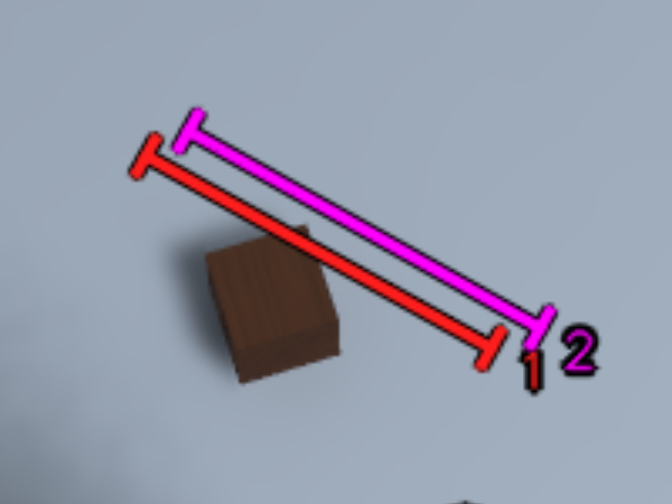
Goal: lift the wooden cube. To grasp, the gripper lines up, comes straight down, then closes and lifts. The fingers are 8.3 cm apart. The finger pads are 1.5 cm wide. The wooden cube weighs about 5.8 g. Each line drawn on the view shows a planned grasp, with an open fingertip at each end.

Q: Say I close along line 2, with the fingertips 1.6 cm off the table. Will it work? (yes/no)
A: no
